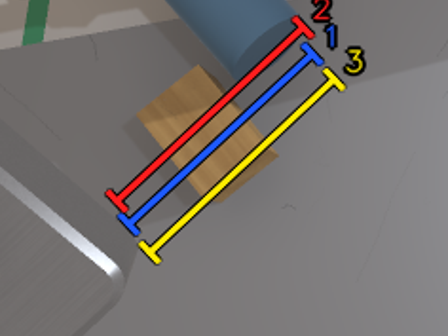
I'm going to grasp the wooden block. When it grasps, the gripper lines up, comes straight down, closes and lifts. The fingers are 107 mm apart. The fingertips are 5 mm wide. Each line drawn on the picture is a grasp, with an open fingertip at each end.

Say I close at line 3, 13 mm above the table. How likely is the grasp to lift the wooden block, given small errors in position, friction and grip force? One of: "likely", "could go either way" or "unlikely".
likely
